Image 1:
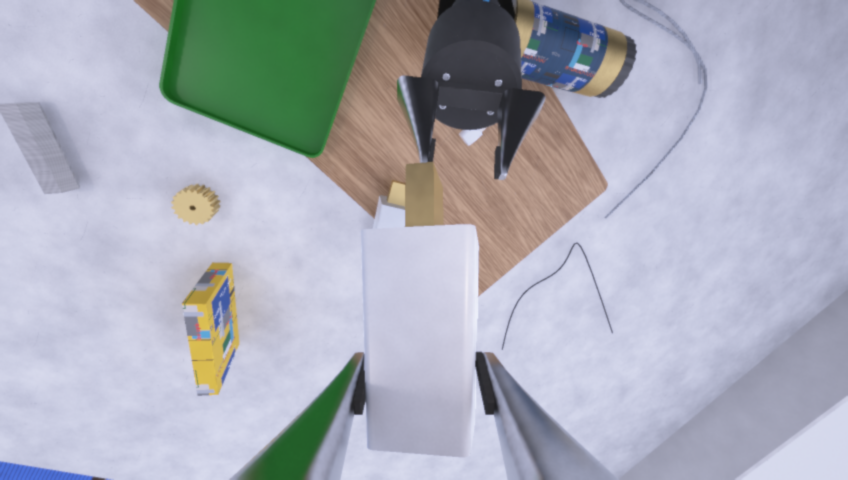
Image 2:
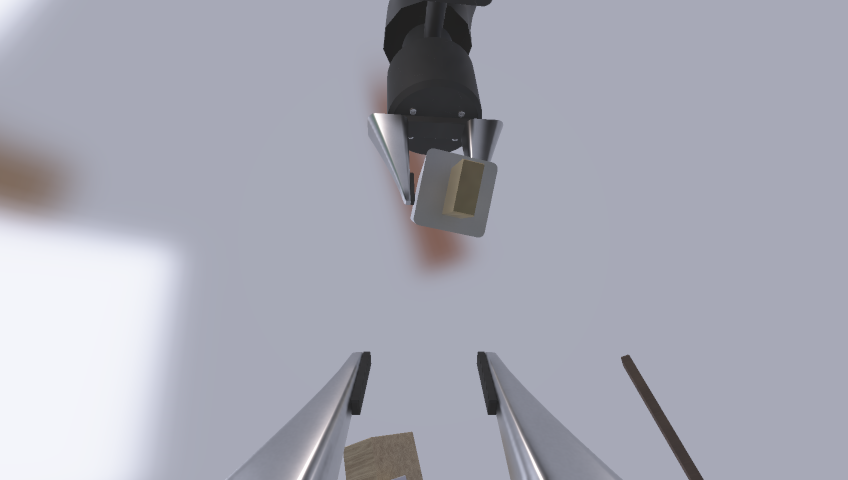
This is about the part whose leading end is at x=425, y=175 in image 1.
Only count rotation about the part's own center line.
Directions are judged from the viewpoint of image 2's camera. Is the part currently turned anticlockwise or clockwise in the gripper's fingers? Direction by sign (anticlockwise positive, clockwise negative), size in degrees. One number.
-11
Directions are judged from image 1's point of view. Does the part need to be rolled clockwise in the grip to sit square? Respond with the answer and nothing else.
yes
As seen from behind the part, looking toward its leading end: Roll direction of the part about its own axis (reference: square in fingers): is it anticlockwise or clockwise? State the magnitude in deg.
anticlockwise, 11 degrees
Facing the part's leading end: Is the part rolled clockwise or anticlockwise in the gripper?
clockwise
